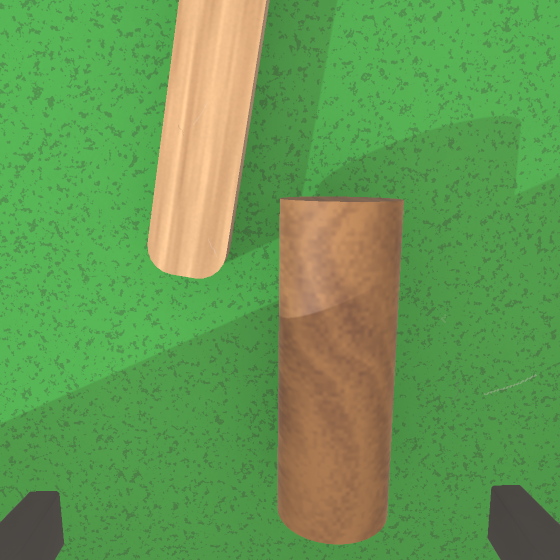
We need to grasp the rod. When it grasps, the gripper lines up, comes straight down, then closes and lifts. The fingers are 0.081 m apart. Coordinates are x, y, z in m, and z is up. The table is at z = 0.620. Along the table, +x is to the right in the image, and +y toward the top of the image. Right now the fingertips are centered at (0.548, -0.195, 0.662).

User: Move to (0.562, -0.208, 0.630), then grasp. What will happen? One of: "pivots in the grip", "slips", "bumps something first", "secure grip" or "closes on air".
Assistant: secure grip

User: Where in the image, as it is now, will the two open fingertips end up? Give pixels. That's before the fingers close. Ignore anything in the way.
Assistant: (173, 481) and (492, 477)

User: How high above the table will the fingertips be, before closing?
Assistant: 0.010 m

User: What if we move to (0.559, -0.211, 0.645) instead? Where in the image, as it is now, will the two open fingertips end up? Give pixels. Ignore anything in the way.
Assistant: (145, 530) and (500, 525)

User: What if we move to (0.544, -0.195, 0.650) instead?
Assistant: (66, 482) and (449, 477)

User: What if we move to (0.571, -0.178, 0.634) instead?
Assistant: (204, 374) and (547, 370)

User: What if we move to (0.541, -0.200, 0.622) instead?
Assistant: (98, 438) and (404, 434)
